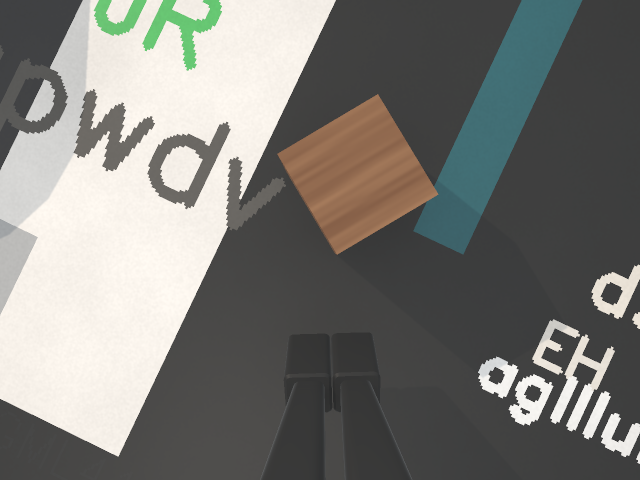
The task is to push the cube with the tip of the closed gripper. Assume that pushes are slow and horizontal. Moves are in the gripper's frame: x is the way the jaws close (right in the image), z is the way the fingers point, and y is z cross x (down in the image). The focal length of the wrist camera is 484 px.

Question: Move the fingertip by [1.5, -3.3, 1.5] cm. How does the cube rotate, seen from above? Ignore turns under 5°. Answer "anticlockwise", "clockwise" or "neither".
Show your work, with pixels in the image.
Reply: The push goes from [331, 350] to [392, 186].
In the image, it goes mostly up.
The center of mass is at [354, 182].
The push's line passes right of the center of mass.
Pushing up, right of the center of mass, turns it counterclockwise.
Answer: anticlockwise
